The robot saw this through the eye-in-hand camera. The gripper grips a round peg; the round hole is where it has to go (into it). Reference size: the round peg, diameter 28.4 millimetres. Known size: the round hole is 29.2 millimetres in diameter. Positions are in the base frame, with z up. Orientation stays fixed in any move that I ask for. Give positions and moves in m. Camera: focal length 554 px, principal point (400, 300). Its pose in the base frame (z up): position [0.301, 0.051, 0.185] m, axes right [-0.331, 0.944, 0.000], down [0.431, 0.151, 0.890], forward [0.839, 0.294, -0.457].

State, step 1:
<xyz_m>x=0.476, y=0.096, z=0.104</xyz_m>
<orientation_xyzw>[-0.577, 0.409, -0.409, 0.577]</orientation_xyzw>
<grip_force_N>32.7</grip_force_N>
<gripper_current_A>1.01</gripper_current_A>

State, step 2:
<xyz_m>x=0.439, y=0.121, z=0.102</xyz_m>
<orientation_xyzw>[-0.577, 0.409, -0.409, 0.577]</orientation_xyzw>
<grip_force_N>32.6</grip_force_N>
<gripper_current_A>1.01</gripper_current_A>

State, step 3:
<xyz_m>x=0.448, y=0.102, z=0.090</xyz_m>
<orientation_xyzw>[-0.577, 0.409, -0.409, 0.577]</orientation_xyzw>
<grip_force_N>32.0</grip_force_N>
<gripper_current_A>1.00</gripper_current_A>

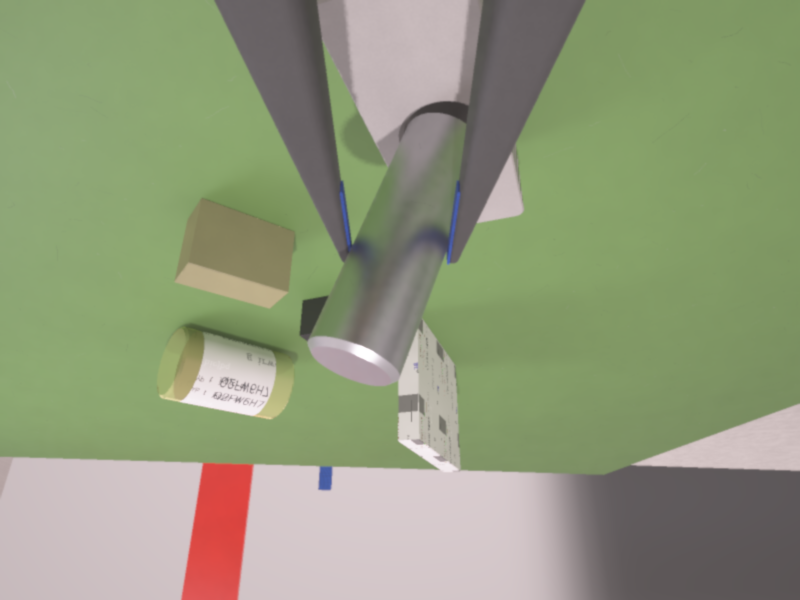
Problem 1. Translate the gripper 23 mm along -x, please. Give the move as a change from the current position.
x=-0.023, y=0.000, z=0.000
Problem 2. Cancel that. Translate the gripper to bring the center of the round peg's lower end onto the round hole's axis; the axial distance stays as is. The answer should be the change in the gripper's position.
x=0.002, y=0.001, z=0.000
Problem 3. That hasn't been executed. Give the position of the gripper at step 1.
x=0.476, y=0.096, z=0.104
